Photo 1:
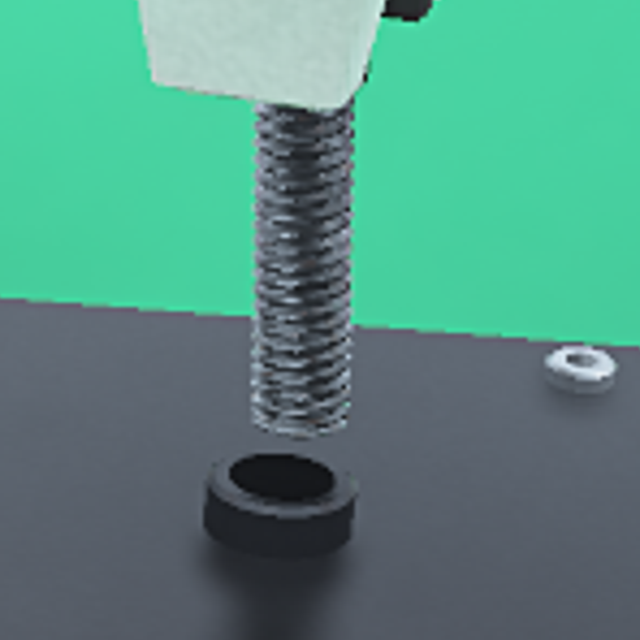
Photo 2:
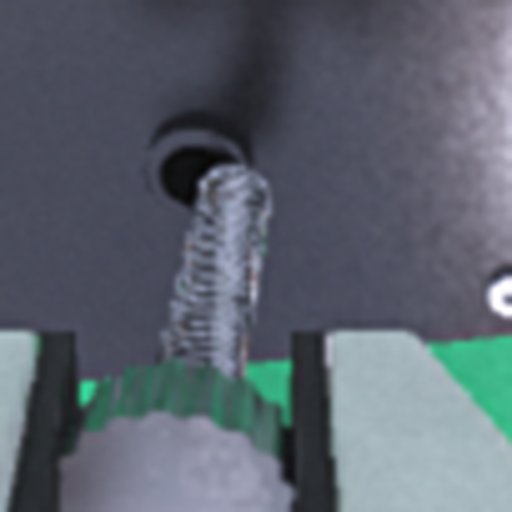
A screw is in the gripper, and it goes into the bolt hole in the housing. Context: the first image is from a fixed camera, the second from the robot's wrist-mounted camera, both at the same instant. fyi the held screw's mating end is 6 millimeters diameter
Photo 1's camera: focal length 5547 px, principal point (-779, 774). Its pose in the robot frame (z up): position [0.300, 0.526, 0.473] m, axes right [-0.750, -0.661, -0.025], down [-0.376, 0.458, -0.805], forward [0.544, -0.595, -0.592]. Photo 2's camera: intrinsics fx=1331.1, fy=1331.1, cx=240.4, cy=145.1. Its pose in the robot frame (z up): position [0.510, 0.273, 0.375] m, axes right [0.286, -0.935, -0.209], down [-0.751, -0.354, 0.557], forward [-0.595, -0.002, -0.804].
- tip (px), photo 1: (300, 419)
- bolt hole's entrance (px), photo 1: (282, 476)
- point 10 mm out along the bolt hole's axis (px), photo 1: (297, 326)
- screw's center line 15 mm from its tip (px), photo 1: (303, 189)
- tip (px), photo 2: (234, 195)
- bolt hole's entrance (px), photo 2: (196, 177)
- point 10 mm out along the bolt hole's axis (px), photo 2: (180, 250)
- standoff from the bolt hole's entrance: 2 mm
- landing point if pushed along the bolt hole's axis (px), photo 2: (237, 179)
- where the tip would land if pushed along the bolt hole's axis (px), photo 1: (297, 453)

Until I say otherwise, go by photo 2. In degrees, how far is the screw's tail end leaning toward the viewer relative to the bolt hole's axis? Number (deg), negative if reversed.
5

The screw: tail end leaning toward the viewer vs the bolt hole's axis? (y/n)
yes

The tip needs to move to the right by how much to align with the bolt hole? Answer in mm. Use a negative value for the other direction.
-3

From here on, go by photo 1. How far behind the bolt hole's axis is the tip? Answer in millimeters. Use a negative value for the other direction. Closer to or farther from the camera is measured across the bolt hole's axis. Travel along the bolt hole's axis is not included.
3

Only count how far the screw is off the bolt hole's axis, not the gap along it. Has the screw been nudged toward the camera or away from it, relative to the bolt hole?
Away from it
